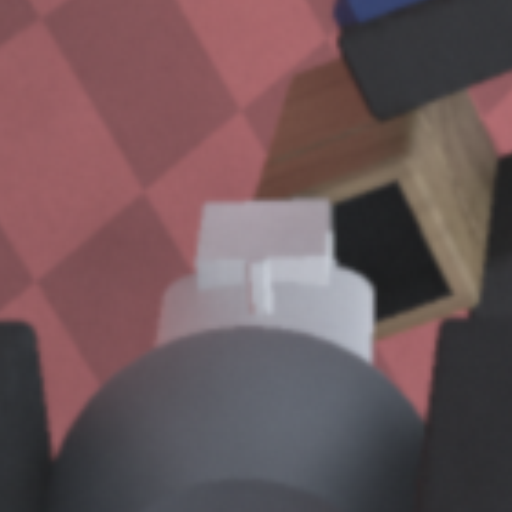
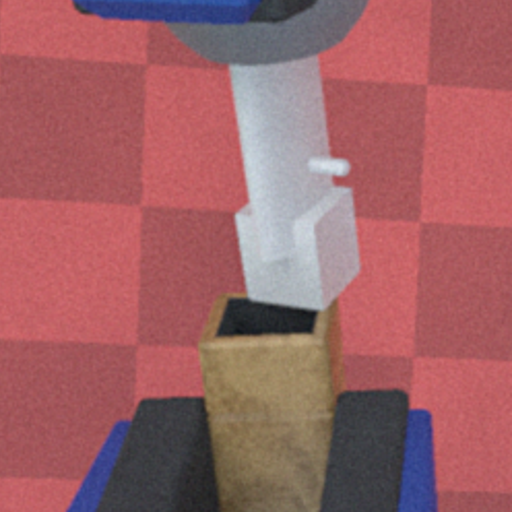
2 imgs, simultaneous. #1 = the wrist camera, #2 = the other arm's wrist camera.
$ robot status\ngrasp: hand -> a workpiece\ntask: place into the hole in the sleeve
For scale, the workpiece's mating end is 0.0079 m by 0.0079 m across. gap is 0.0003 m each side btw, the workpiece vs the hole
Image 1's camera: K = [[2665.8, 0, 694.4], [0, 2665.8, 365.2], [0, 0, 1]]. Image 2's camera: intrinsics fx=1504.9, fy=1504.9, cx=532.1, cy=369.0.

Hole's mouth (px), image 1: [363, 261]
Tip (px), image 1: [271, 254]
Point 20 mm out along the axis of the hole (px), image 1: [330, 413]
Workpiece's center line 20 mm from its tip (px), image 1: [258, 401]
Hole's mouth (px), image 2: [269, 315]
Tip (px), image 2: [305, 286]
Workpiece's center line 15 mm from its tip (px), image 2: [285, 140]
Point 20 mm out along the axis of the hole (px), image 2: [246, 104]
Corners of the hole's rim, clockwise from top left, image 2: [230, 298], [320, 294], [311, 333], [216, 336]
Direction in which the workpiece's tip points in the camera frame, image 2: [0.04, 0.85, 0.53]
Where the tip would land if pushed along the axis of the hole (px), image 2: [306, 291]
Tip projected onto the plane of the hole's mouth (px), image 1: [272, 251]
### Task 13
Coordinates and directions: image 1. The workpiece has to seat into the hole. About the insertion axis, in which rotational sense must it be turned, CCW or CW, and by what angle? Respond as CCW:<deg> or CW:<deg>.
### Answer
CCW:22
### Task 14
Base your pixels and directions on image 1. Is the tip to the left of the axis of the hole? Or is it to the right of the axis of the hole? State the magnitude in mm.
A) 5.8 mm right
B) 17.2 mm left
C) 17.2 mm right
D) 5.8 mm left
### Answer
D
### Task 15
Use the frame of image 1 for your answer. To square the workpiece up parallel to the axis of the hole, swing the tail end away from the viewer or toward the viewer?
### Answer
Away
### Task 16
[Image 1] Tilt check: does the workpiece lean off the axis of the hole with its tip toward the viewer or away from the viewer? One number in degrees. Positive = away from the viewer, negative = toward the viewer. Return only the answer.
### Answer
2
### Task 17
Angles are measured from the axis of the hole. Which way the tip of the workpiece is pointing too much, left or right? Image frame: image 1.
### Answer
It points too much to the left.
